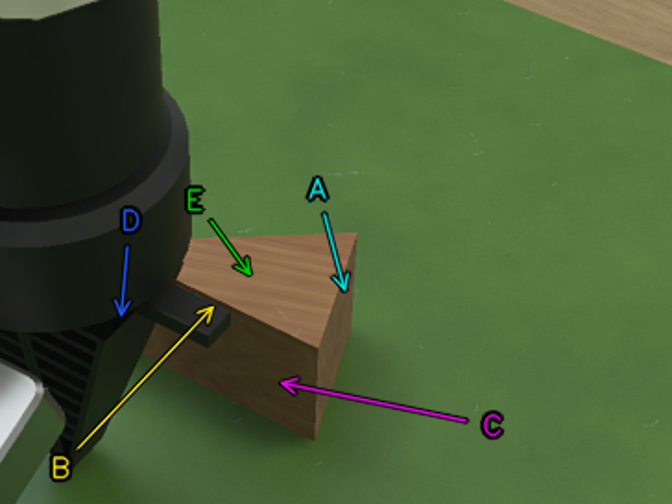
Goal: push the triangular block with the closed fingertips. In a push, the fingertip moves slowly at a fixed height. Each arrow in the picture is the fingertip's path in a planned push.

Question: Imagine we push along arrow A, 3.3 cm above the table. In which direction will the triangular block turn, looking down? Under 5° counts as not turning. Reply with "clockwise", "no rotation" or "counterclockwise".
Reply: clockwise
